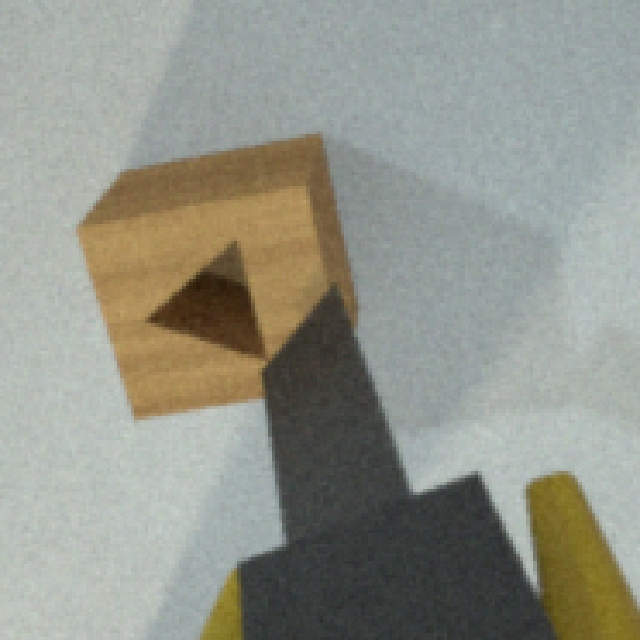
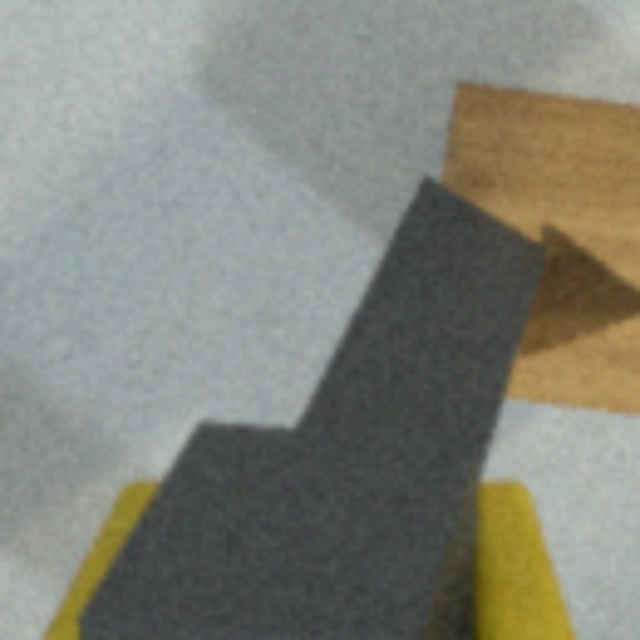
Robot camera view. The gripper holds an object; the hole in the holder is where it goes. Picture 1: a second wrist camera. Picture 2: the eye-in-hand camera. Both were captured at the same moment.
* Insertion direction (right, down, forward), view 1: [0.02, -0.46, 0.89]
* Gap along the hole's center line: 3 mm
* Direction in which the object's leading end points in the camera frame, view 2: [0.15, -0.39, 0.91]
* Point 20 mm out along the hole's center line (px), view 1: (186, 380)
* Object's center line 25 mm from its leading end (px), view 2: (420, 355)
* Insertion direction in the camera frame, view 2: [-0.01, -0.42, 0.91]
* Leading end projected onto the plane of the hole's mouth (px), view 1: (325, 334)
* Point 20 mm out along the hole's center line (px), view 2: (593, 395)
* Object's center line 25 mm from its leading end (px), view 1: (349, 439)
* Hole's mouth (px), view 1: (216, 308)
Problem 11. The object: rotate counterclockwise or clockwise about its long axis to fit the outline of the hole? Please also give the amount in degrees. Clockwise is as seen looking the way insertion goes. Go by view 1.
8° clockwise
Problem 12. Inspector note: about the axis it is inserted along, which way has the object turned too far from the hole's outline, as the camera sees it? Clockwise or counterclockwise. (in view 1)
counterclockwise
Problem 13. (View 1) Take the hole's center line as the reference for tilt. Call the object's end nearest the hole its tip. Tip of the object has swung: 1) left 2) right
1
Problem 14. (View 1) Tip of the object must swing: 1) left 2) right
2
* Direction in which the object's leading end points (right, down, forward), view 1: [-0.14, -0.43, 0.89]
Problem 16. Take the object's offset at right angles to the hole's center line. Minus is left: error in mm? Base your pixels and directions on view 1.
12 mm
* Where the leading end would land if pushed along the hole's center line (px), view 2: (465, 228)
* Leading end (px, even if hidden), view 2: (466, 241)
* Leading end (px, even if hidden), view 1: (323, 345)
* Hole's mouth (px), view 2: (575, 296)
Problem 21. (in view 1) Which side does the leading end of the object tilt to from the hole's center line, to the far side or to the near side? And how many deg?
4° to the far side
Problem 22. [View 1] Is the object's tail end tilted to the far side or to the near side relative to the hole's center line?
Near side
